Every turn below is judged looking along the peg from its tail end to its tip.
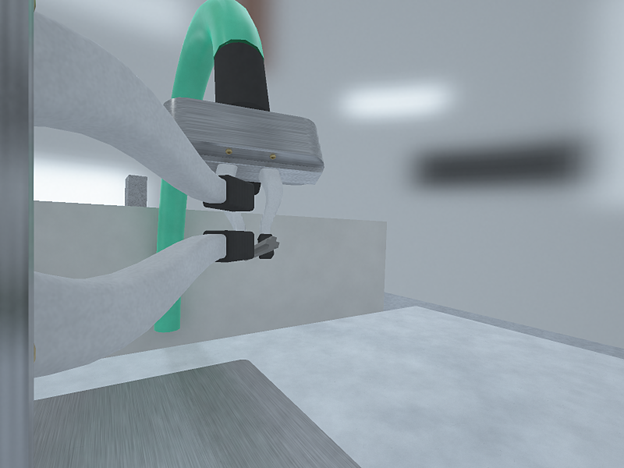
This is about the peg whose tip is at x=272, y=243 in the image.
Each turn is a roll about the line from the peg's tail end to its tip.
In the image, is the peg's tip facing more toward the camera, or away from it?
toward

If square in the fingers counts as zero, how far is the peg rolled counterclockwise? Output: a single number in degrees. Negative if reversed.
17.3
